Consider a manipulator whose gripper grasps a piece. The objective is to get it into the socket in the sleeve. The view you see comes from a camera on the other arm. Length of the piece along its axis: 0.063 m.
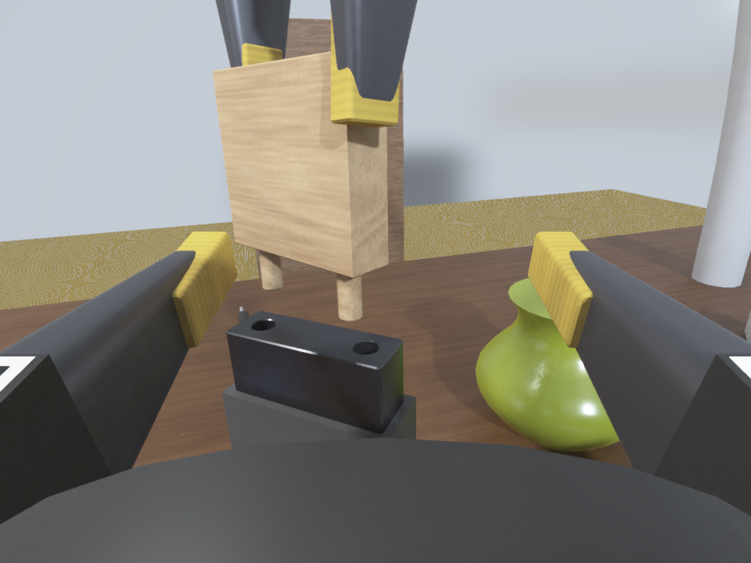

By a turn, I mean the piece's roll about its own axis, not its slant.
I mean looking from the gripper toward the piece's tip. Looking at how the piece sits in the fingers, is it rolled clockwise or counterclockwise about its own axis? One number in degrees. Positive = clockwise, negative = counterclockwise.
-15
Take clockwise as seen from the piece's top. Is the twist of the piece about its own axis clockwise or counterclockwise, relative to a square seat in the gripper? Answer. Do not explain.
Counterclockwise
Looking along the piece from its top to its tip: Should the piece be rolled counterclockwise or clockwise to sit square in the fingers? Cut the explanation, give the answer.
Clockwise
